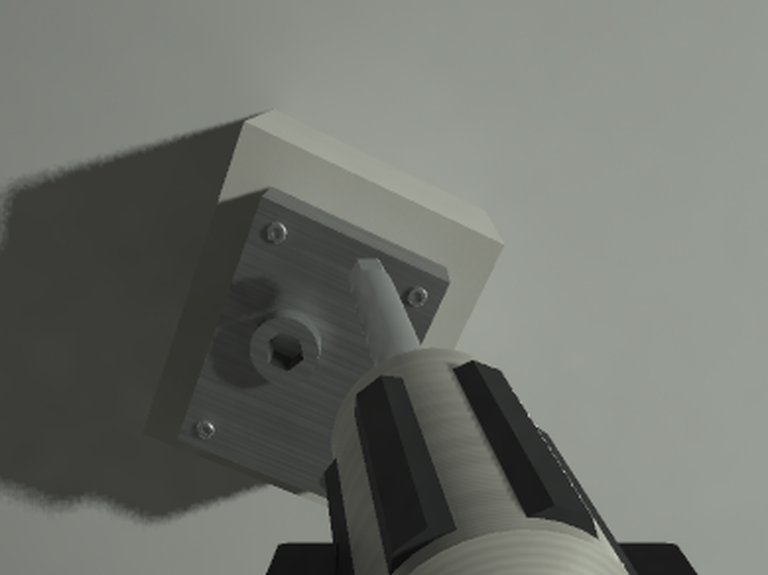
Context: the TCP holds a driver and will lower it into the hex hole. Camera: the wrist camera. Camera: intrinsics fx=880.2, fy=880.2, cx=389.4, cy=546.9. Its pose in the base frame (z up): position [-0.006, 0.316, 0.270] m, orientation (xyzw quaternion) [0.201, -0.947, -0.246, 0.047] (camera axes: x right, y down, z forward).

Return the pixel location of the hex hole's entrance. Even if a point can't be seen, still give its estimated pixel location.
[284, 351]

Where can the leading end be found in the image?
[367, 275]

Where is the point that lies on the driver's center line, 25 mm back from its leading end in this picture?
[381, 313]

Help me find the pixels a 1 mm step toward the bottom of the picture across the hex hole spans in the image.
4.4

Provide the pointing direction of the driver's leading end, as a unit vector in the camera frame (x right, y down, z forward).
[-0.12, -0.53, 0.84]

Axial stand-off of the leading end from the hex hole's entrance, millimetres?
9.2 mm

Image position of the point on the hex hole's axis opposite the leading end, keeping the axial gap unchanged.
[279, 364]

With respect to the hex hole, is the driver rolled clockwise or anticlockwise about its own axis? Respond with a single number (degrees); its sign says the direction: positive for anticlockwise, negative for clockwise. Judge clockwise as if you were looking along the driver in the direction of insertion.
24

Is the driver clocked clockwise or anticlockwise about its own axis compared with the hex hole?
anticlockwise

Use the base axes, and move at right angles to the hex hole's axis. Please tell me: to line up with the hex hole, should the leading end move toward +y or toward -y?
+y

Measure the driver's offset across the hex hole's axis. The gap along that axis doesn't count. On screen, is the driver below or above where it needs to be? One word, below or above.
above

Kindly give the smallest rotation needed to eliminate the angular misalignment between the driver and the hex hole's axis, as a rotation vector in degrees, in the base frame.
[0, 8, 0]

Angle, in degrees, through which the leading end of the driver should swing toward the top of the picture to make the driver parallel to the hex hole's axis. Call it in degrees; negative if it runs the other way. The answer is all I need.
-3

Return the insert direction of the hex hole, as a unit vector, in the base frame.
[0.00, 0.00, -1.00]

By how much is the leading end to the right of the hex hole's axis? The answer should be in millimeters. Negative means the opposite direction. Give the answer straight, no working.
19.1

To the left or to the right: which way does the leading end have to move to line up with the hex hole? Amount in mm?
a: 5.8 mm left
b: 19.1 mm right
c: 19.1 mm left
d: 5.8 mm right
c
